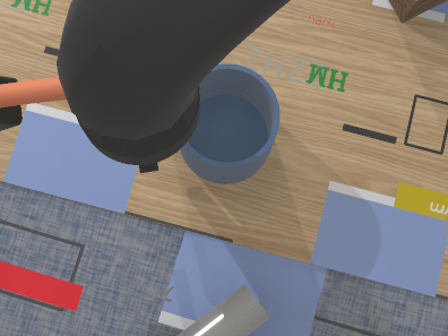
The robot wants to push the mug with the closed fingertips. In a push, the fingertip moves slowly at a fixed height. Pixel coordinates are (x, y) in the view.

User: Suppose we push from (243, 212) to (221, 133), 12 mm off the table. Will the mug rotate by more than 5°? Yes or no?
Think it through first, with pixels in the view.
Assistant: In the view, it goes mostly up.
The center of mass is at (219, 122). Projected to the push's height, it's at (219, 129).
The push's line passes through the center of mass.
Pushing up, through the center of mass, slides it with almost no turn.
Answer: No
